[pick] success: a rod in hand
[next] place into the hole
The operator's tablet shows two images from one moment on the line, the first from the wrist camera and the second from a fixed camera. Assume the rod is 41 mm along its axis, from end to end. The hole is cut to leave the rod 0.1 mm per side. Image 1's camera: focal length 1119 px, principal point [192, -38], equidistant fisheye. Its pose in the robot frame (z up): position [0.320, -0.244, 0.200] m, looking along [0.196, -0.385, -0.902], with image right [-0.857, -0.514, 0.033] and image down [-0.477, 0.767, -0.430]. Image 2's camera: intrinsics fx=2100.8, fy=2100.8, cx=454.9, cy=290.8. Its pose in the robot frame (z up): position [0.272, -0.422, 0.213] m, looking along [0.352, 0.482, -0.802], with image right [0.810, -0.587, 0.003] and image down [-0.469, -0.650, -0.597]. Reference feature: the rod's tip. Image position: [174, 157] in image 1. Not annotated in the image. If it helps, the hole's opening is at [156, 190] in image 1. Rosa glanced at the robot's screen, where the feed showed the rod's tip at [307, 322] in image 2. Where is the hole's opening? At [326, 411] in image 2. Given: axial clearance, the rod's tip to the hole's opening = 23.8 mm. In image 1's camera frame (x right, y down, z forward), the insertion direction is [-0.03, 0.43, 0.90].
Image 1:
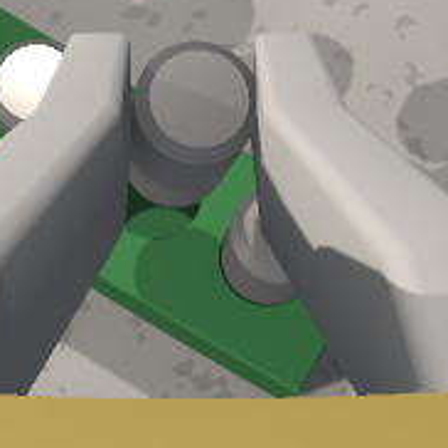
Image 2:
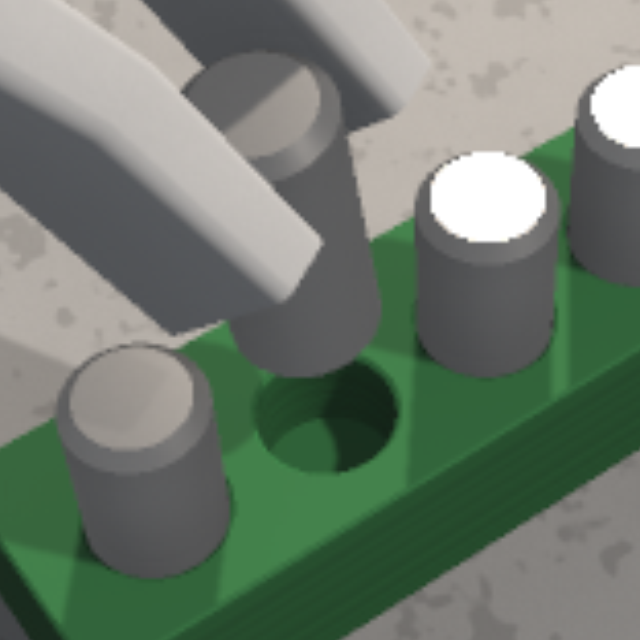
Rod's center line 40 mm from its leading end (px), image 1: [198, 100]
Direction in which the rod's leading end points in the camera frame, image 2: [0.08, 0.56, 0.82]
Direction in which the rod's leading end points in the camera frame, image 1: [-0.10, 0.37, 0.92]
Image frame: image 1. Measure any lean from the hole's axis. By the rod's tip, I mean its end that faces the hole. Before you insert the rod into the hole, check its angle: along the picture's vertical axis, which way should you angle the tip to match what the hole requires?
Down
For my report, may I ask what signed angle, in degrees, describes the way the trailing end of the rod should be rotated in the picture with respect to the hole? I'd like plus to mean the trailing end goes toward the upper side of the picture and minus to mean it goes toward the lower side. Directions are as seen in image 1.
+4°
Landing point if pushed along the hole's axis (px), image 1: [171, 190]
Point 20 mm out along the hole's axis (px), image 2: [318, 321]
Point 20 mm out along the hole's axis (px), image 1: [157, 164]
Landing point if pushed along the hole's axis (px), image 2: [317, 429]
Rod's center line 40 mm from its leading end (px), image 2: [253, 111]
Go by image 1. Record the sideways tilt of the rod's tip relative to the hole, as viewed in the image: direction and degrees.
Left, 4°
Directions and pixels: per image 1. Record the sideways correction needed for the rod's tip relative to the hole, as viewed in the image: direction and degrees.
Right, 4°
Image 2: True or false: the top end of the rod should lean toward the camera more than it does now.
False
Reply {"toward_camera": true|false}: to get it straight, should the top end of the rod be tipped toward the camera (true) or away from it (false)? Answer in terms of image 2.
{"toward_camera": false}
